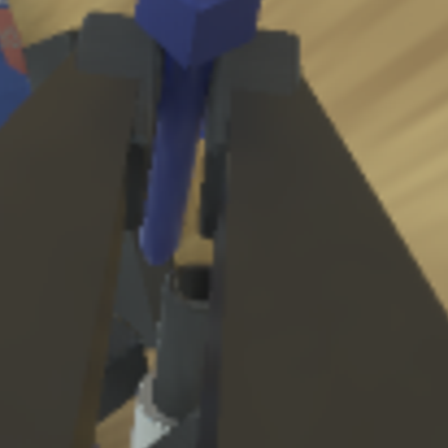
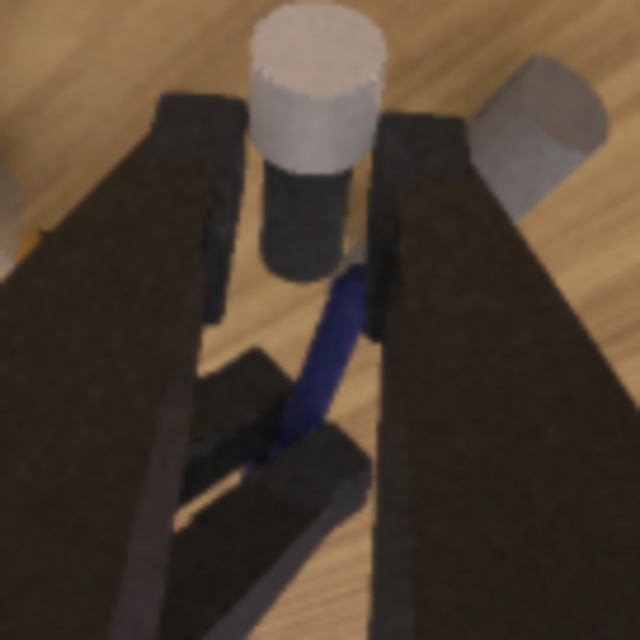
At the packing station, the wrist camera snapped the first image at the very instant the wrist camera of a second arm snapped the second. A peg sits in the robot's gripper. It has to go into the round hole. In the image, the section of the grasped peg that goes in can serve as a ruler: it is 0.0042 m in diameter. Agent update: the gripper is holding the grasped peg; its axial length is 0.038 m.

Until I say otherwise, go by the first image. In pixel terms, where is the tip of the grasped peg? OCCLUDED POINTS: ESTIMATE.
(156,256)
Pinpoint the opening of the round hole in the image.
(201,284)
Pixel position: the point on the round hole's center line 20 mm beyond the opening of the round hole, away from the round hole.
(223,121)
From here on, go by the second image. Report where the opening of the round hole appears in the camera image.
(300,253)
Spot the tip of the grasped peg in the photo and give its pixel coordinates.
(360,272)
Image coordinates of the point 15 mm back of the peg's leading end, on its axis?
(321,373)
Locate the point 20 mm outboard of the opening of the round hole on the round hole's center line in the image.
(289,374)
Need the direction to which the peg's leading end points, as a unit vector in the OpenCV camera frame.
[0.19, -0.72, -0.67]
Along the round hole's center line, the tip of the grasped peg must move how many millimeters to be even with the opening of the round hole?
0.4 mm
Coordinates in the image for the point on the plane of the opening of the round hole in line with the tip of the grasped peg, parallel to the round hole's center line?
(361,269)
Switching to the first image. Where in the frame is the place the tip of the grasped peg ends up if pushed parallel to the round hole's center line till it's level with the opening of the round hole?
(156,258)
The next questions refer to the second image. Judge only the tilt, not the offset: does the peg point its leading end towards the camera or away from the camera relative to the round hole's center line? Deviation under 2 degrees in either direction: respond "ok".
Away
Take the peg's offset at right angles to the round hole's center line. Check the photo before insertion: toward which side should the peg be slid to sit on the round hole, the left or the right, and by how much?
The left, 5.6 mm
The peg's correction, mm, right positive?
-5.6 mm
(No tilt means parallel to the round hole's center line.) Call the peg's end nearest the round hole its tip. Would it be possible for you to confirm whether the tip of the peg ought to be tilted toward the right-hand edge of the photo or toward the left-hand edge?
It ought to be tilted toward the left-hand edge.
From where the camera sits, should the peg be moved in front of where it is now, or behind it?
behind
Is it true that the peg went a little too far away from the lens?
No
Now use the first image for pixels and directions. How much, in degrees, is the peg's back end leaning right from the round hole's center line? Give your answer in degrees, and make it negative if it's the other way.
+2
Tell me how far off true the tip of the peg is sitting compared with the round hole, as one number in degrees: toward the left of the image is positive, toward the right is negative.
2°
